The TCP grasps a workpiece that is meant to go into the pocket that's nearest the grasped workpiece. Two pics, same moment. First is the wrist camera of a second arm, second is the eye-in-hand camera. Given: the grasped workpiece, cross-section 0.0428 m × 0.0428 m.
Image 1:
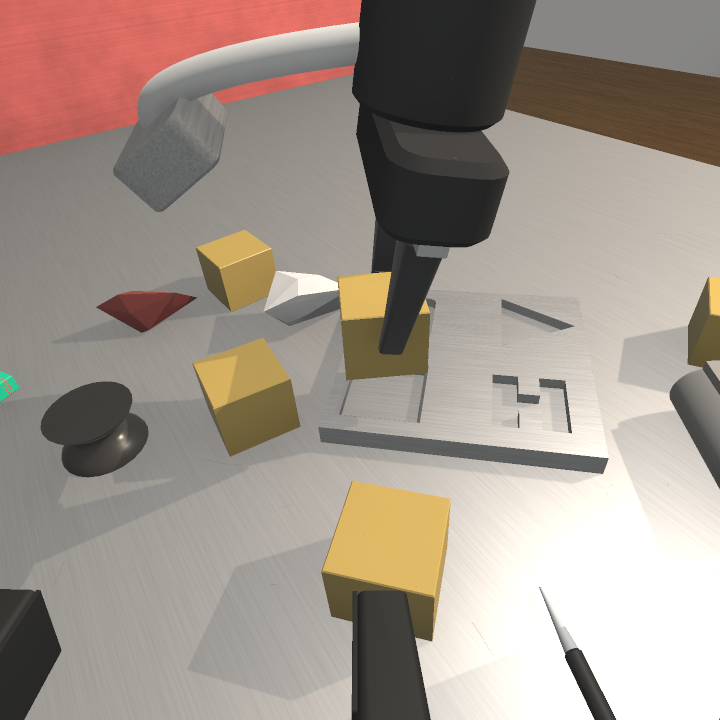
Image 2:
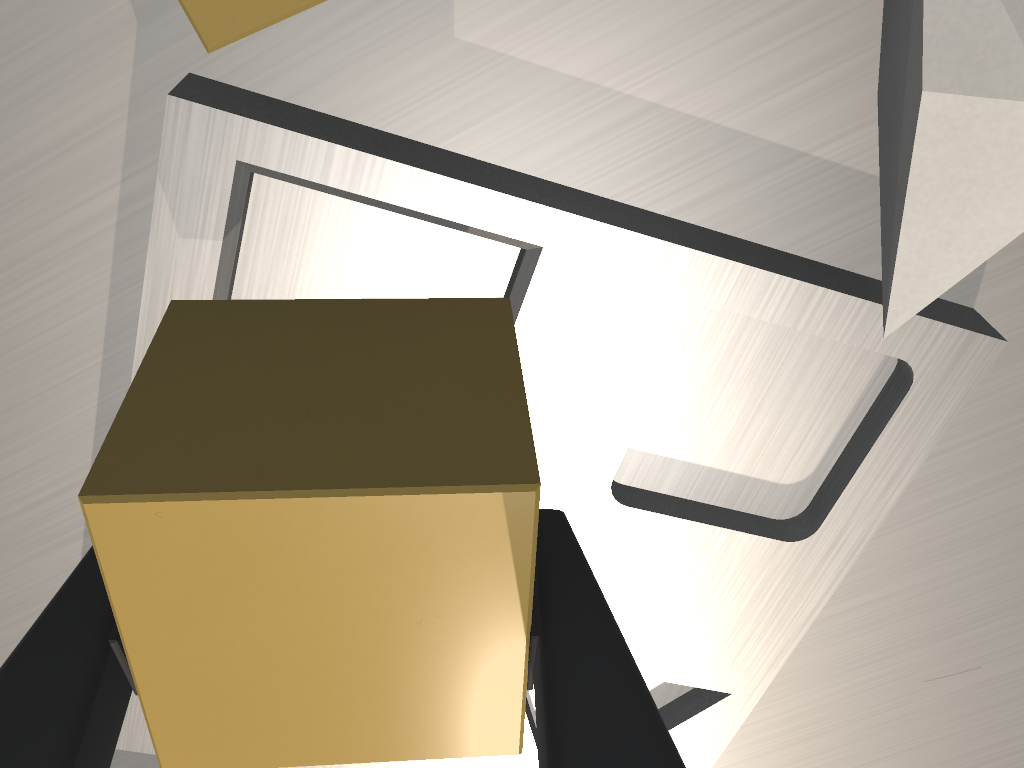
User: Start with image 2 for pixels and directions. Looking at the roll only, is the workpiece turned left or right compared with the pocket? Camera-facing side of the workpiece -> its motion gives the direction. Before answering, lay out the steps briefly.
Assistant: Across its leading end, its midline runs from (202, 433) to (500, 427)
Matched to the pocket, that would run from (202, 399) to (494, 459)
So it's rolled about 16° left
=> Left
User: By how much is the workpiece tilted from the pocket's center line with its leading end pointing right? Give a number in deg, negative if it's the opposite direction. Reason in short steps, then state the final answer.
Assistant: Leading end at (353, 430)
30 mm back along its center line: (337, 587)
If it were straight, that would be at (329, 583)
The difference has a component of 9.2 px right
At about 8.89 px/mm, that's 9.2 / 8.89 = 1.0 mm
Its rear end leans asin(1.0 / 30) = 2° that way, so its leading end points left
=> -2
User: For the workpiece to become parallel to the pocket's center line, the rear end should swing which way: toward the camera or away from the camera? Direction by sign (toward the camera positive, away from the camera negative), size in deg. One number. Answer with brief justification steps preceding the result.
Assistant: Leading end at (353, 430)
30 mm back along its center line: (337, 587)
If it were straight, that would be at (329, 583)
The difference has a component of 3.4 px away from the camera
At about 6.37 px/mm, that's 3.4 / 6.37 = 0.5 mm
Its rear end leans asin(0.5 / 30) = 1° that way, so its leading end points toward the camera
=> 1
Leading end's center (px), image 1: (382, 352)
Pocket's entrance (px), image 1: (383, 388)
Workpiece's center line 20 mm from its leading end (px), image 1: (381, 322)
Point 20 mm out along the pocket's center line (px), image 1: (382, 362)
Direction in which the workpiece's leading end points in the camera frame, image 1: [0.05, 0.78, 0.62]
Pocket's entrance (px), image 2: (359, 336)
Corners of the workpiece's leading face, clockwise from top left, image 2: (177, 301), (505, 299), (497, 534), (223, 543)
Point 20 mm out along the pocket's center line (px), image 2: (347, 403)
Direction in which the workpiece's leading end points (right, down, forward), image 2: [-0.09, -0.56, 0.83]
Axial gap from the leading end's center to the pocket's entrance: 26.2 mm
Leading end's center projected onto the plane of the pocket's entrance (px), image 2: (368, 339)
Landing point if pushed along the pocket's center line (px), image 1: (384, 387)
